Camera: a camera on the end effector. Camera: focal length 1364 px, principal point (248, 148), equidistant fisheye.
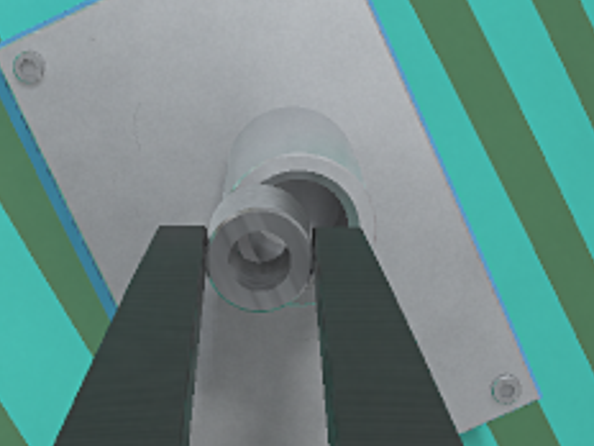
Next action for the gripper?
Shift the held part 6 mm right. Then guide it straight in.

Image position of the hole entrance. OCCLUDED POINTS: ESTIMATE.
(298, 231)

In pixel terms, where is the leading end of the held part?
(259, 234)

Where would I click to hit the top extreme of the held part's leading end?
(259, 184)

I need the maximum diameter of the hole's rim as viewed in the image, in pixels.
102 px

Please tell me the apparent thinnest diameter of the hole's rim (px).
98 px

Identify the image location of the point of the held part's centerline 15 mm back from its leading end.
(259, 259)

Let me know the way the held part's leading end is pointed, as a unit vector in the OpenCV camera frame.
[0.01, -0.18, 0.98]

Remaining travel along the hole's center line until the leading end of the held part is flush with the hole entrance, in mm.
Can't tell exactly when looking along the axis: about 0 to 5 mm. A look from the side would help.

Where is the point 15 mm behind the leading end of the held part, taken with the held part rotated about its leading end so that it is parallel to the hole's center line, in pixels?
(259, 259)
